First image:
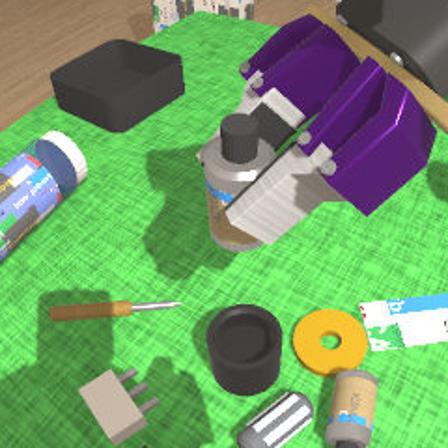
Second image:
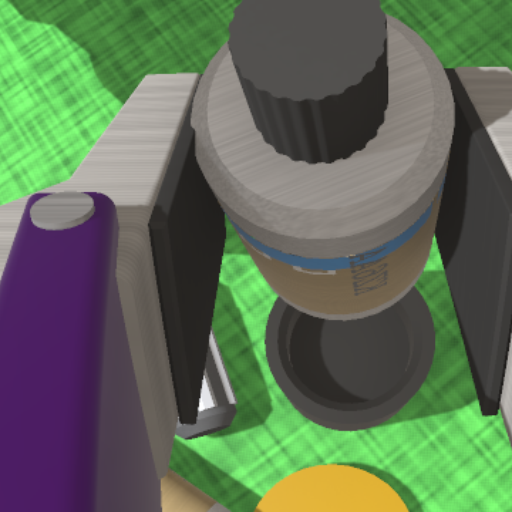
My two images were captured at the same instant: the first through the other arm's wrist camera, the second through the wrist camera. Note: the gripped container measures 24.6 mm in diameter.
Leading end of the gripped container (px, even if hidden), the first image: (240, 230)
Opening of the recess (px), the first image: (244, 335)
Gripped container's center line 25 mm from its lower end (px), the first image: (240, 185)
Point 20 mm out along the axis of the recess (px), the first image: (243, 315)
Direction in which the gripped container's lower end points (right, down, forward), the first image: [-0.01, 0.58, 0.81]
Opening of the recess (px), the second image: (350, 339)
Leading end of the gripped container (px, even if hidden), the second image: (342, 236)
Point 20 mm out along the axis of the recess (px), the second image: (351, 323)
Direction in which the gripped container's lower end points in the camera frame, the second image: [0.10, 0.41, 0.91]
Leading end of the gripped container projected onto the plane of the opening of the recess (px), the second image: (342, 338)
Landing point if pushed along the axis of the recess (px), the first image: (245, 338)
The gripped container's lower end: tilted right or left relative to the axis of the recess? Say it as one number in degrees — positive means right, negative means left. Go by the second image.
+3
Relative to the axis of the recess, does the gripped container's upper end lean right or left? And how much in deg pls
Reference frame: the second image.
Left, 3°
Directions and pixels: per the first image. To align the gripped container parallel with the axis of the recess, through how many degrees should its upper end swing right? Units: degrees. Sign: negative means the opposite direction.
-1
